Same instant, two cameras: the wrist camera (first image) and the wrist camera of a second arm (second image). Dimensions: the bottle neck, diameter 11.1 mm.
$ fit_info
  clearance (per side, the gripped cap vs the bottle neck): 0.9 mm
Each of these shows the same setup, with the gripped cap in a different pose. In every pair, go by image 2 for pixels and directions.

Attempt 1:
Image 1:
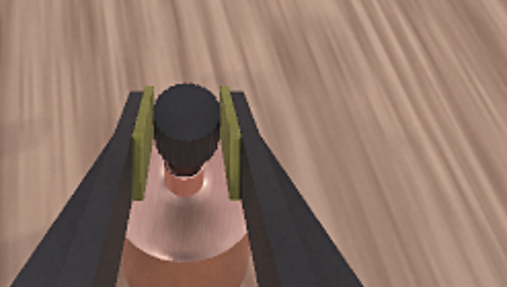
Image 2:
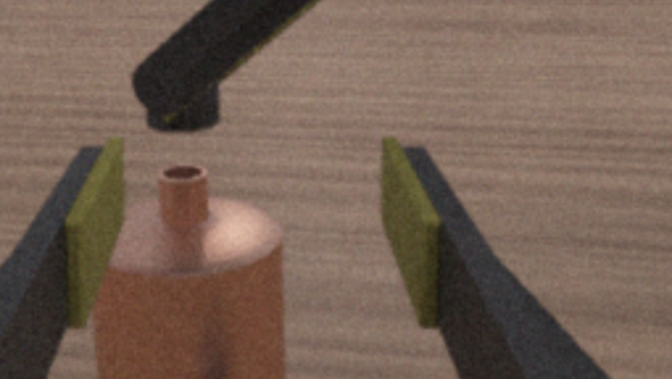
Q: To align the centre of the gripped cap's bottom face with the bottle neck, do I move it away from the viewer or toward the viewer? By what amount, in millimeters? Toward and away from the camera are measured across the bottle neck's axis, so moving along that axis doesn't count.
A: 0 mm
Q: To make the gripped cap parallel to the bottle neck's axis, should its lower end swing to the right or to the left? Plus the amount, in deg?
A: 0°
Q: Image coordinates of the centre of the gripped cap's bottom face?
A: (183, 121)
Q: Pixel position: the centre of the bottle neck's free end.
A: (182, 172)
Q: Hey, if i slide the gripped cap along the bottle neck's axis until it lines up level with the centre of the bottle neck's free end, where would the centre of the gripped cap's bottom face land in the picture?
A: (186, 171)
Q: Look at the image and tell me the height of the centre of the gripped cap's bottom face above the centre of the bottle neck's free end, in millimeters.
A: 12

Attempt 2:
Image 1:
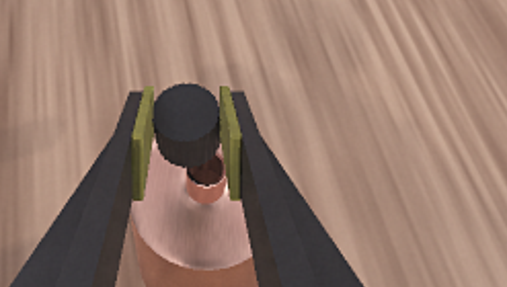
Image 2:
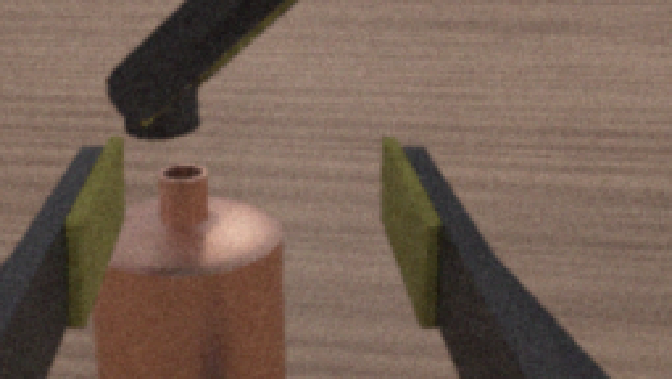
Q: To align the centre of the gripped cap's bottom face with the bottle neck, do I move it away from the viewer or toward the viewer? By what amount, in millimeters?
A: 3 mm away
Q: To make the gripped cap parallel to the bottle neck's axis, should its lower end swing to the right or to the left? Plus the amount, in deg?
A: 2° left
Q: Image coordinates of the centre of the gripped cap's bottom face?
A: (162, 126)
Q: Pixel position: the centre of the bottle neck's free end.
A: (182, 172)
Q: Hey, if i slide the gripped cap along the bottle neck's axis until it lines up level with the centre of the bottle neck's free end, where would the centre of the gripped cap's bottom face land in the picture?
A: (165, 179)
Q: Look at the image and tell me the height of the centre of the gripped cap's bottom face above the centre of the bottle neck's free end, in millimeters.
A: 12

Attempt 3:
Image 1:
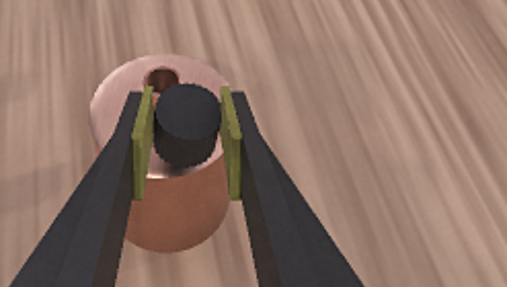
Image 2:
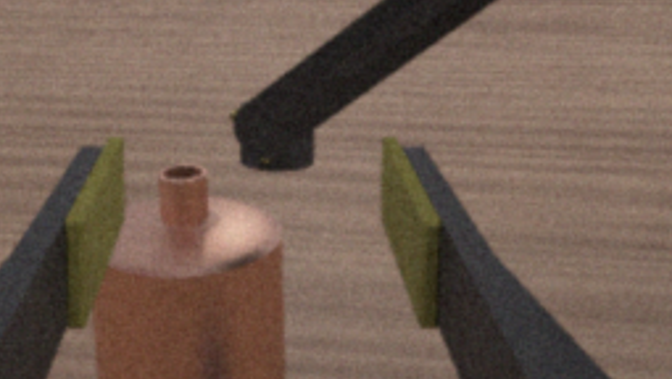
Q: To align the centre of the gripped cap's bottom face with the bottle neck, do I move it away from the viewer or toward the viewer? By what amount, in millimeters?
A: 3 mm away
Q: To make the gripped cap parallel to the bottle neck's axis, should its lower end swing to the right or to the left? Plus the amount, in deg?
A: 2° right
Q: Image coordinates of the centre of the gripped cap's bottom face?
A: (277, 162)
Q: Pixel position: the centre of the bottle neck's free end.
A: (182, 172)
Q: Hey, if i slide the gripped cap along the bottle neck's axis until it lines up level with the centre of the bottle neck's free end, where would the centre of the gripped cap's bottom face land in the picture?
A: (277, 172)
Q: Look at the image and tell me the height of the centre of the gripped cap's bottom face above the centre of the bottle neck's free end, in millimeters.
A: 2

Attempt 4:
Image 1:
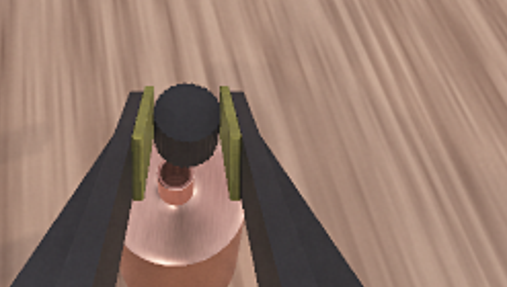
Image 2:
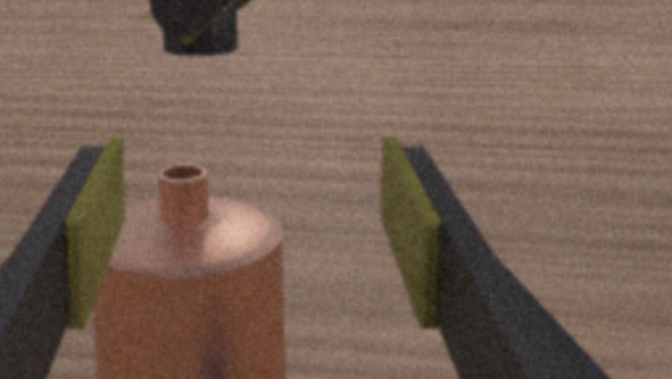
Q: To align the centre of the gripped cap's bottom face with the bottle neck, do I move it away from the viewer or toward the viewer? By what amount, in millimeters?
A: 1 mm toward
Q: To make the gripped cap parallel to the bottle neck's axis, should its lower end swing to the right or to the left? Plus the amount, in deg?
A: 1° right
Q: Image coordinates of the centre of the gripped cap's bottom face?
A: (200, 48)
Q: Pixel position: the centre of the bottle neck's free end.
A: (182, 172)
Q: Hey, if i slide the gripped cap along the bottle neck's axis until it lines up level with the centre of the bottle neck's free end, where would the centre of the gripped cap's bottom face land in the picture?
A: (205, 169)
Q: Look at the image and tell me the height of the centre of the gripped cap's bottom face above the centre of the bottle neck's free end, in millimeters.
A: 28

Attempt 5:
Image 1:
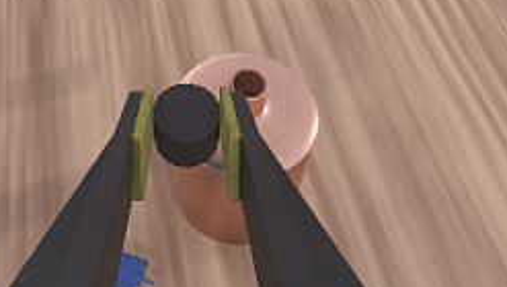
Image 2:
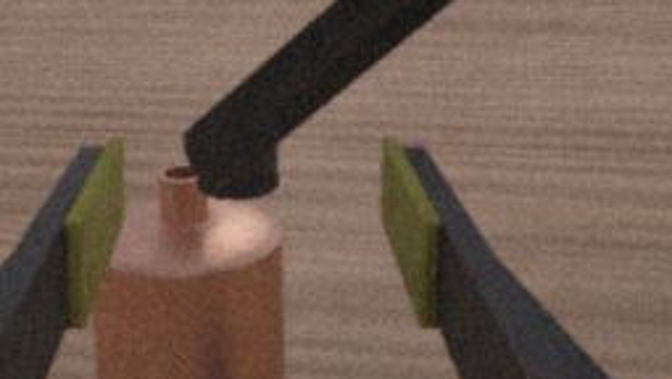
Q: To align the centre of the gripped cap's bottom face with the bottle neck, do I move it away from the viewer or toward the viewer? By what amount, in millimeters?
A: 24 mm away
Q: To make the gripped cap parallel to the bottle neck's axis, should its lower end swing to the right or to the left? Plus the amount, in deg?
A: 0°
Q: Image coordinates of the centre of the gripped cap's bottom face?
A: (238, 185)
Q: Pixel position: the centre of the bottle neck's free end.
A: (182, 172)
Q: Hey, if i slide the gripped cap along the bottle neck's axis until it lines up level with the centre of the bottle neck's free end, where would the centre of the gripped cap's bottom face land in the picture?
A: (238, 212)
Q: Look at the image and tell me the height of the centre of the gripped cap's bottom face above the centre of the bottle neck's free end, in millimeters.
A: 6

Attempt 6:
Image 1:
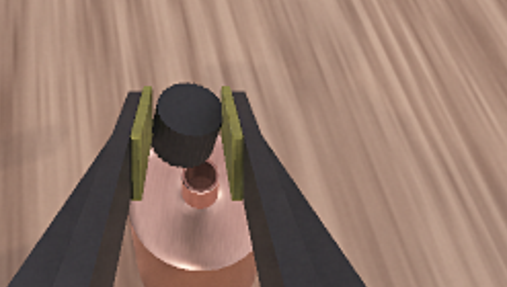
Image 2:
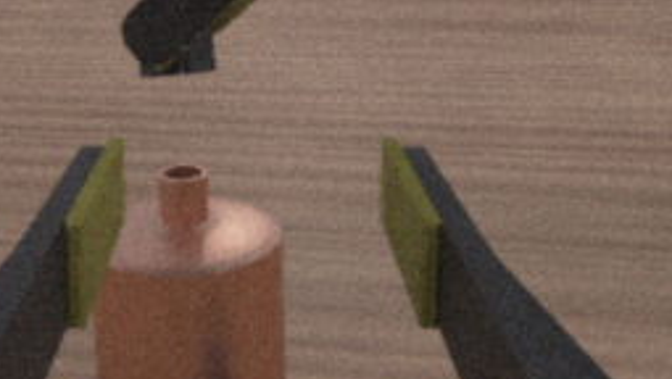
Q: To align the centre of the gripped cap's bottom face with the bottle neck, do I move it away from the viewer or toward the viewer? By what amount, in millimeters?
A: 6 mm away
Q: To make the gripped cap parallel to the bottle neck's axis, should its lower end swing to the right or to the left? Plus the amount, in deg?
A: 2° left
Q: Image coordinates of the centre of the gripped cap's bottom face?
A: (178, 73)
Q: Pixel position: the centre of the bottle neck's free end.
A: (182, 172)
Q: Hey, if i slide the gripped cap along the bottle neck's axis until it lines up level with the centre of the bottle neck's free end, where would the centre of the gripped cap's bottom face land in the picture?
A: (183, 181)
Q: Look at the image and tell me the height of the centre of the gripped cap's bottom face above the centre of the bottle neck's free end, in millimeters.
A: 25
